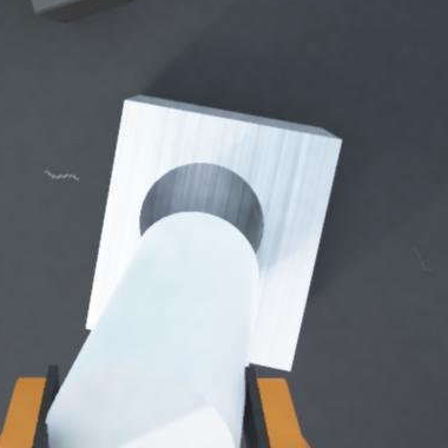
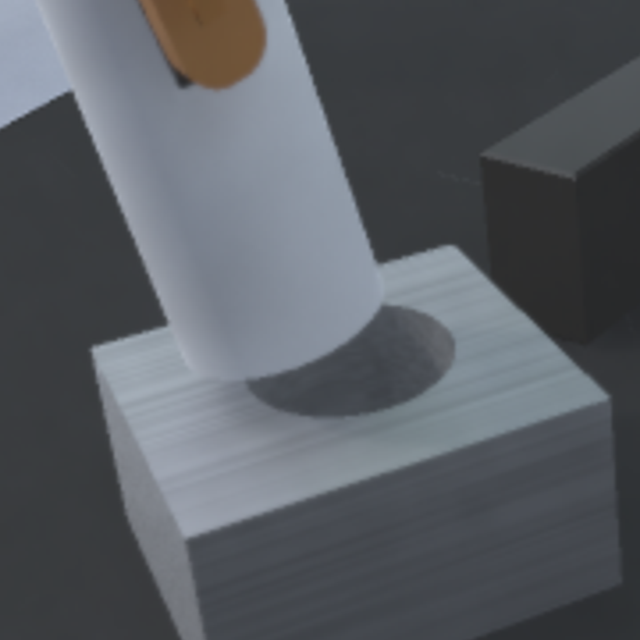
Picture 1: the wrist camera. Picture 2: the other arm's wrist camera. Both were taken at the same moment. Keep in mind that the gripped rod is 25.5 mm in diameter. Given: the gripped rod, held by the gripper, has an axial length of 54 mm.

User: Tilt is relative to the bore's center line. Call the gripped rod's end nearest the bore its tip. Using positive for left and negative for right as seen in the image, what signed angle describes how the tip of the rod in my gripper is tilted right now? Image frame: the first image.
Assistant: -6°
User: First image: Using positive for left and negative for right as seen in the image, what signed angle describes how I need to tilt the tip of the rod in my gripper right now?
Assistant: 6°
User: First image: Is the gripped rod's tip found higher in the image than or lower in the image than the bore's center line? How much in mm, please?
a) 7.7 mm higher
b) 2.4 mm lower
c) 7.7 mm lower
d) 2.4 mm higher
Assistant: c
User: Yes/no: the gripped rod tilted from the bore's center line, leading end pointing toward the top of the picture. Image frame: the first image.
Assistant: Yes
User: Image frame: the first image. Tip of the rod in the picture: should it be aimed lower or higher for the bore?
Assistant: lower
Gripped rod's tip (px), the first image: [194, 270]
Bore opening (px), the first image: [200, 224]
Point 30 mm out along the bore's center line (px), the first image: [196, 264]
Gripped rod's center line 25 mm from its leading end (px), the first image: [174, 335]
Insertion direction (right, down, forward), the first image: [0.10, -0.14, 0.98]
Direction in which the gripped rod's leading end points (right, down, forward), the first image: [0.20, -0.29, 0.93]
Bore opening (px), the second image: [349, 357]
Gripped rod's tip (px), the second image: [282, 318]
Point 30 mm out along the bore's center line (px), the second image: [319, 138]
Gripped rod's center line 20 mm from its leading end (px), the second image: [228, 174]
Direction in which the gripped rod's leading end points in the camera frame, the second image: [0.28, 0.87, 0.41]
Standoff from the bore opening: 8.3 mm
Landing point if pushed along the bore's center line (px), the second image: [292, 377]
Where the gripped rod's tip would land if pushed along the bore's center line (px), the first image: [196, 259]
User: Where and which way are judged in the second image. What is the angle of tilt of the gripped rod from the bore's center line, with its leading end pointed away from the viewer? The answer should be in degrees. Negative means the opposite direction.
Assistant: -2
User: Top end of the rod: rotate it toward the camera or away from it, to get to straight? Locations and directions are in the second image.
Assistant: Toward
